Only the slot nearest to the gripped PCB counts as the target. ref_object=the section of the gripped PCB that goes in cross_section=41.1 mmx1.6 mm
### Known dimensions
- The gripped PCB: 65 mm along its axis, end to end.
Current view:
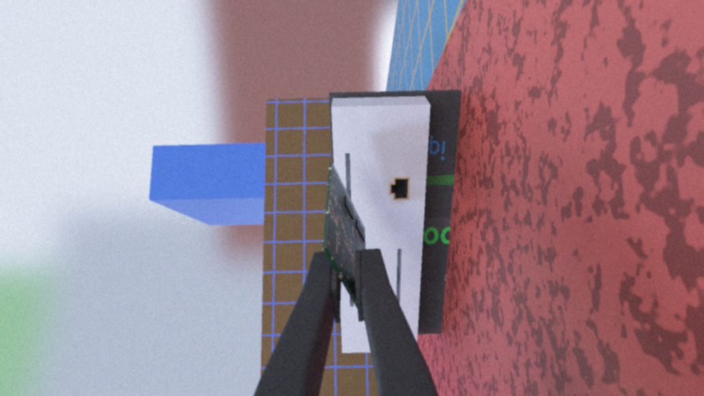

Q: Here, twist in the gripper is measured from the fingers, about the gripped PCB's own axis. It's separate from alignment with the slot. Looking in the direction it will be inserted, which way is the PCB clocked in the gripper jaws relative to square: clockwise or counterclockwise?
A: Counterclockwise

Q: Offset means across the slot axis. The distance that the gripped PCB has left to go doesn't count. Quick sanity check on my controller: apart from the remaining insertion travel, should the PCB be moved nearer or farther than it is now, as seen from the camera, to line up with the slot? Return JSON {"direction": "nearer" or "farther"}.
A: {"direction": "farther"}

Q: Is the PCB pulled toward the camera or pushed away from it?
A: pulled

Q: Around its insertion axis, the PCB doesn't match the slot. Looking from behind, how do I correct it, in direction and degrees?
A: Clockwise by 21.4°

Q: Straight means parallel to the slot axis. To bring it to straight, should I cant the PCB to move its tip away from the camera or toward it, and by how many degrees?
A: Tip away from the camera, 5.3°

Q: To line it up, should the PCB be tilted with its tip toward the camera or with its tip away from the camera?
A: Tilt it 5.3° with its tip away from the camera.

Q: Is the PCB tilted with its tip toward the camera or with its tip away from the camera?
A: It's tilted 5.3° with its tip toward the camera.
